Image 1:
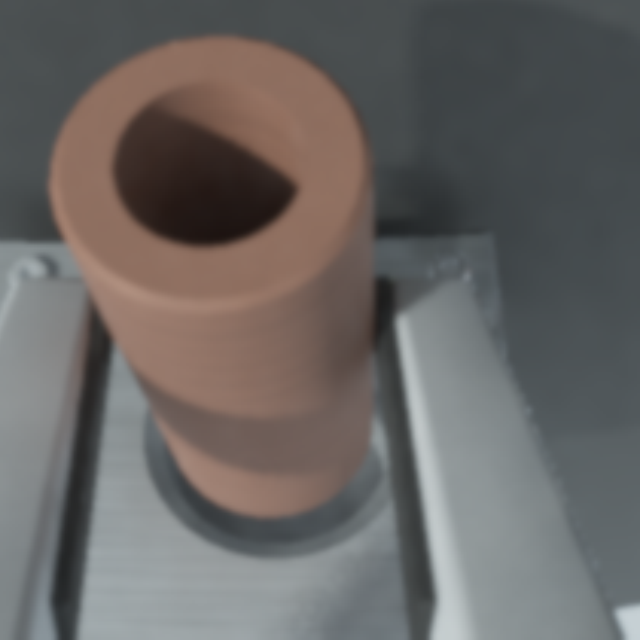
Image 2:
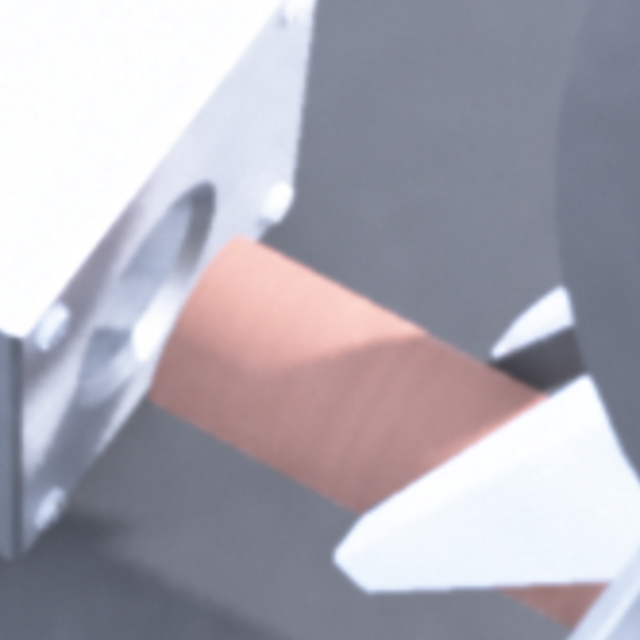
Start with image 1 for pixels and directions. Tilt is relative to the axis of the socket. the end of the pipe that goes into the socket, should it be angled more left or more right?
left
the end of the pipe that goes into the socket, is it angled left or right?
right
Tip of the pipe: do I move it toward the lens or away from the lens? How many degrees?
Away from the lens, 2°
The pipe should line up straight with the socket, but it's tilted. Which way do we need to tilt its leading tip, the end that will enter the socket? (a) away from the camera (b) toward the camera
a
